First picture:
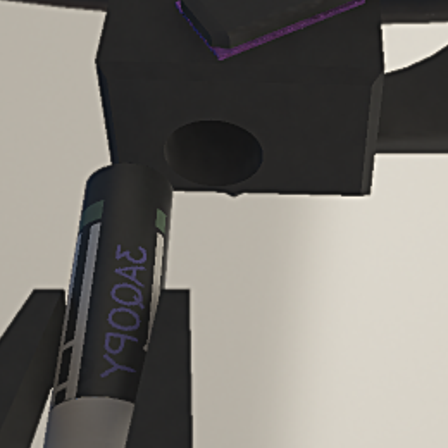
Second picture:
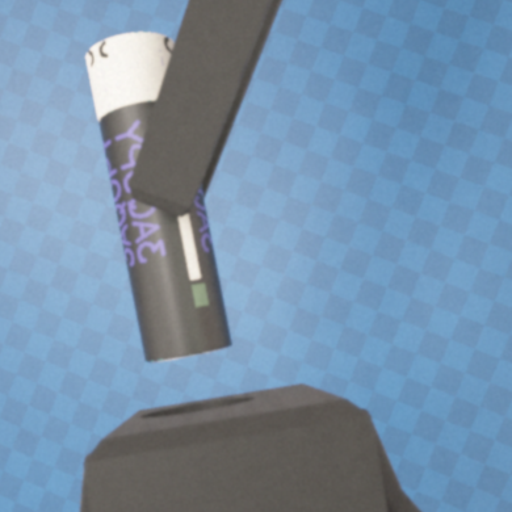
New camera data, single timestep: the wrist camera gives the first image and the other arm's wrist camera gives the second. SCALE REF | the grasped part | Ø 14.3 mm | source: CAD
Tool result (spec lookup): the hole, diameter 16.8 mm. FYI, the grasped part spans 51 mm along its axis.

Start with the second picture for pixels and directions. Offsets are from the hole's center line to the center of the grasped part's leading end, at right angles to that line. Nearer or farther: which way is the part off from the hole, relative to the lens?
Farther
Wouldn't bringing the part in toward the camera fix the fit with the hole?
Yes
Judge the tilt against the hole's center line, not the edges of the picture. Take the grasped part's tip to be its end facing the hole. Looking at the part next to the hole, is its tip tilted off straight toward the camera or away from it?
Its tip is tilted off away from the camera.
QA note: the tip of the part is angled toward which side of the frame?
Right
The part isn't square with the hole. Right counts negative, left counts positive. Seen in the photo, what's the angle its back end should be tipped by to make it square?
-2°
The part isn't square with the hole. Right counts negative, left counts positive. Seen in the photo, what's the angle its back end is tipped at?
2°
